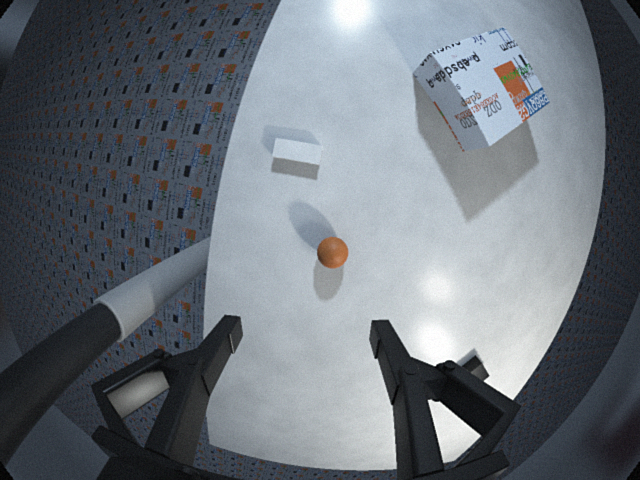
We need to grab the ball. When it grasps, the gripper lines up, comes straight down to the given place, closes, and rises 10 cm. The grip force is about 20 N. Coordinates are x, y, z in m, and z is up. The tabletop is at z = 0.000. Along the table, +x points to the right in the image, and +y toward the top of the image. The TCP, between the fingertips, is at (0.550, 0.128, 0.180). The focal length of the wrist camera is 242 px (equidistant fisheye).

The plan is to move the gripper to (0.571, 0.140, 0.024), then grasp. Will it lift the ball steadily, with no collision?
No

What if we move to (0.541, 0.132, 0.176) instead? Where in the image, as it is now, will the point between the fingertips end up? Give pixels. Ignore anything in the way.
(286, 317)

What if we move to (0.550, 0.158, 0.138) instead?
(308, 244)
